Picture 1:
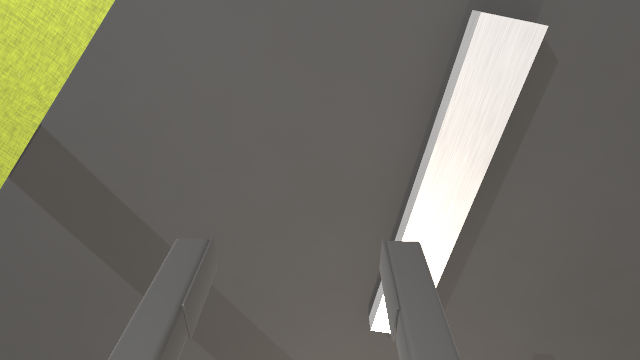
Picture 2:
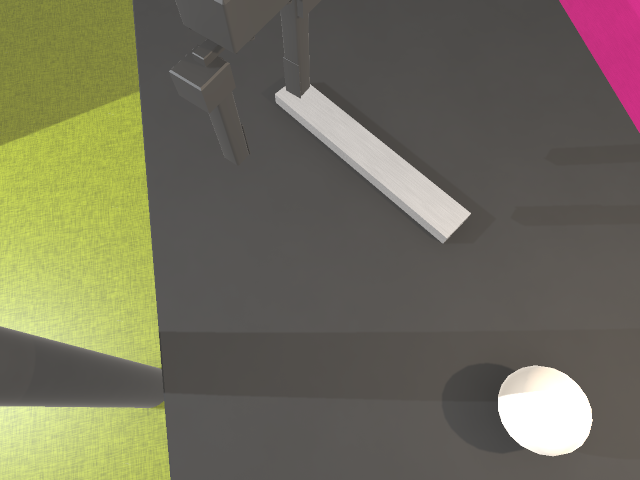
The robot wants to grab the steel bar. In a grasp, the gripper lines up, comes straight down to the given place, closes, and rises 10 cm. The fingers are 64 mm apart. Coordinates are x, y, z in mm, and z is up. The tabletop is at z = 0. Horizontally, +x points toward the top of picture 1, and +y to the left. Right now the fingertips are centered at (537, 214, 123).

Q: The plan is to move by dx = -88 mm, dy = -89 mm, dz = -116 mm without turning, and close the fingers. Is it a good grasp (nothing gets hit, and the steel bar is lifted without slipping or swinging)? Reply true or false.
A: false
